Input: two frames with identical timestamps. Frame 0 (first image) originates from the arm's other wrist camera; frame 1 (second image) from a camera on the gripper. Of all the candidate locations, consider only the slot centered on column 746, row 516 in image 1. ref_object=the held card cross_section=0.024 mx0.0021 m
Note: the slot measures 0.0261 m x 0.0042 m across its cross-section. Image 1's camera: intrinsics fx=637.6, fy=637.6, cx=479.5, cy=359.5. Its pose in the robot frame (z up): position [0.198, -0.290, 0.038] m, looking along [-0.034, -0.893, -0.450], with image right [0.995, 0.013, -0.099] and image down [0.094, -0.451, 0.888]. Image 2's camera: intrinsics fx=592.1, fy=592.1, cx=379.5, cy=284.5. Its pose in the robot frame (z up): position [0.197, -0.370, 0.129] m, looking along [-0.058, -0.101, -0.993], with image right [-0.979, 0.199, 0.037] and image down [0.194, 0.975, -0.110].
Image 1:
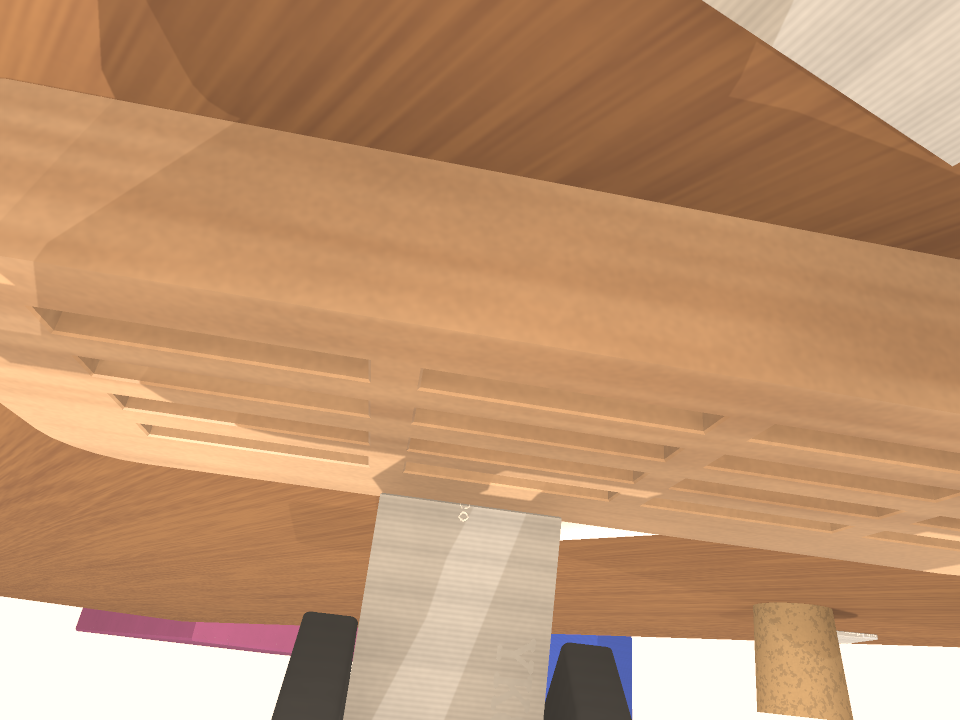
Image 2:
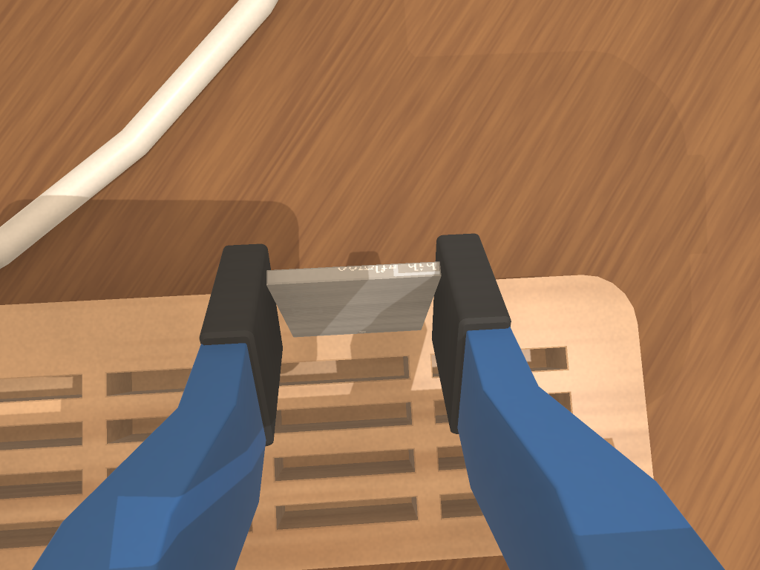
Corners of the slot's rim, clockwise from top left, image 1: (642, 505), (655, 498), (852, 526), (831, 532)
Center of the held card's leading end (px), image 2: (357, 328)

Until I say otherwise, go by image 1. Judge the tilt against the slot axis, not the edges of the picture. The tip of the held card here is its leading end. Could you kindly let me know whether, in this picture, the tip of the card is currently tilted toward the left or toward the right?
The tip is tilted toward the right.

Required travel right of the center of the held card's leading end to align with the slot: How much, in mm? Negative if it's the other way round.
35

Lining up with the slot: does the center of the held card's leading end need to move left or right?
Right
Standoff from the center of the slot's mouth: 1 mm
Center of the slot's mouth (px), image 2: (176, 380)
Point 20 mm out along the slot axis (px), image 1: (762, 692)

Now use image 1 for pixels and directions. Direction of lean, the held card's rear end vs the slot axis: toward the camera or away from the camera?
Away

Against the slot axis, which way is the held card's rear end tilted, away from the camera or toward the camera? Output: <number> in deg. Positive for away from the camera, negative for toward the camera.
11
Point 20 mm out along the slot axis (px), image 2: (137, 387)
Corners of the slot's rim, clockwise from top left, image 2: (105, 373), (246, 365), (247, 387), (105, 396)
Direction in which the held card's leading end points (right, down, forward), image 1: [0.13, -0.96, 0.26]
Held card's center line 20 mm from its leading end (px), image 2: (355, 297)
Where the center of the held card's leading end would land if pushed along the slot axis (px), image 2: (357, 328)
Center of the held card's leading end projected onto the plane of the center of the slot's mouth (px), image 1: (472, 494)
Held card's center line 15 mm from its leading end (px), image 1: (455, 626)
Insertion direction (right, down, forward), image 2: [-0.04, 0.11, 0.99]
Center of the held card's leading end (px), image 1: (471, 505)

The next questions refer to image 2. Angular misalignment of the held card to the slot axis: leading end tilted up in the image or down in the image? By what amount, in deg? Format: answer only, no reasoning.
Down, 12 degrees

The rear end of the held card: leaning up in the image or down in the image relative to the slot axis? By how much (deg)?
Up, 12 degrees

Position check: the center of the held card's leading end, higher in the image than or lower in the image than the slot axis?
Higher

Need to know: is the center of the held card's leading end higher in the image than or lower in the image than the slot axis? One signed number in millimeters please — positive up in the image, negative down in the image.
10
